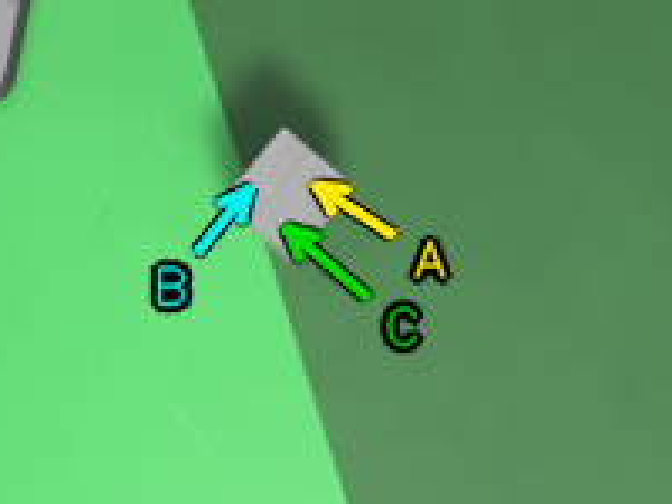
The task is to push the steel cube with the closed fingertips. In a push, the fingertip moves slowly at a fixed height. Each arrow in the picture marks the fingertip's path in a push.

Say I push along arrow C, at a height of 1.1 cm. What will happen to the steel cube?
It slides, and turns clockwise by about 50° (seen from above).
